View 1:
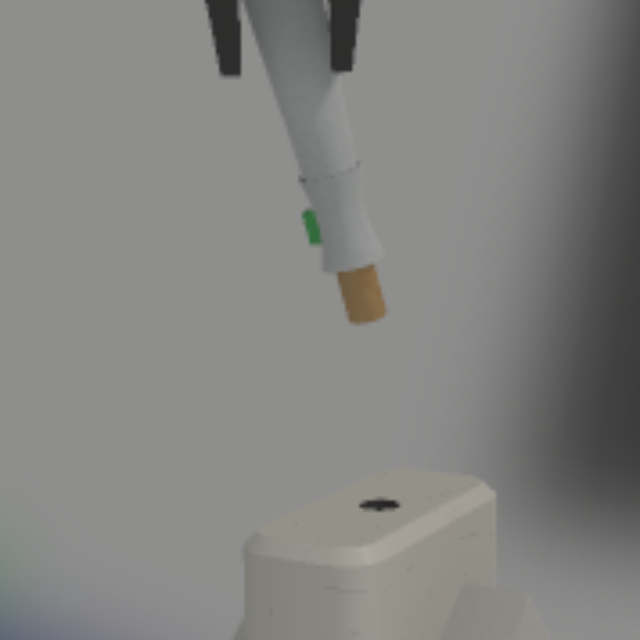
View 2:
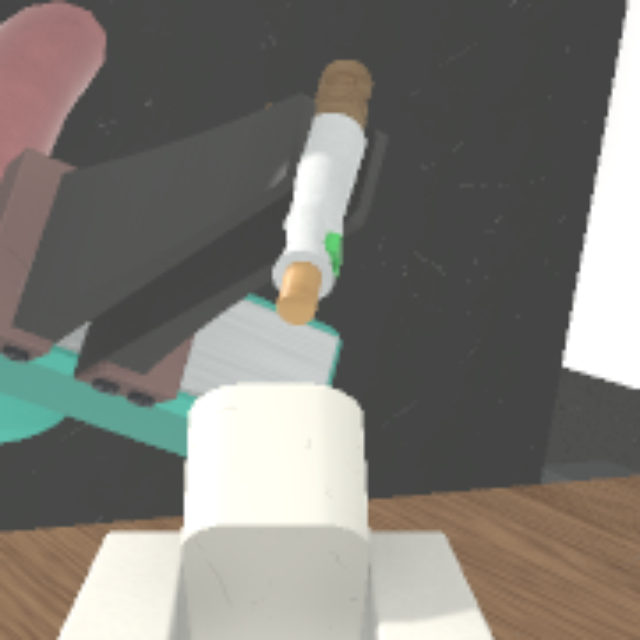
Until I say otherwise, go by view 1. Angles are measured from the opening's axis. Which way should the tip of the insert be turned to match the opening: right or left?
Left
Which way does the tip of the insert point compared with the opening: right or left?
Right
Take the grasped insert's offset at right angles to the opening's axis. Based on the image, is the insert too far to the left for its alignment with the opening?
Yes
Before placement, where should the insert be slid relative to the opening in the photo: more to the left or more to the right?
It should be slid more to the right.
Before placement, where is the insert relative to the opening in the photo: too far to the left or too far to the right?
It's too far to the left.
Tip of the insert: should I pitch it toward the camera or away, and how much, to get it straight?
Toward, 7°
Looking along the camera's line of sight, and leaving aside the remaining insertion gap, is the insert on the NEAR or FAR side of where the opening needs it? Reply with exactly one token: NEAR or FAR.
FAR
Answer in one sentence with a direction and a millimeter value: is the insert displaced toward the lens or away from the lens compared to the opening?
It is displaced 3.9 mm away from the lens.
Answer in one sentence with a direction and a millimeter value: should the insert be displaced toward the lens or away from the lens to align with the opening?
It should be displaced 3.9 mm toward the lens.
